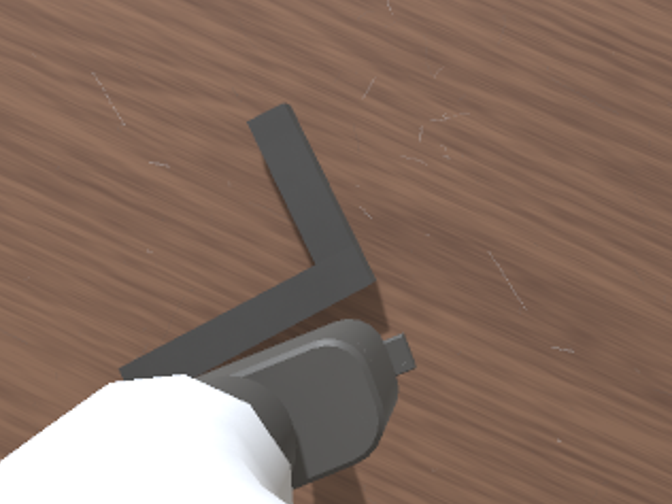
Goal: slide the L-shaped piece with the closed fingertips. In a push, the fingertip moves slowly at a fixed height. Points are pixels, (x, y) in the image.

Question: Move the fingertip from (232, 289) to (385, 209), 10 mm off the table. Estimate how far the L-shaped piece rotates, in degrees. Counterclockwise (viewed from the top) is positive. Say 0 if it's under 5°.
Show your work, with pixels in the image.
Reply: In the image, it goes mostly right.
The center of mass is at (270, 268).
The push's line passes through the center of mass.
Pushing right, through the center of mass, slides it with almost no turn.
Answer: 0
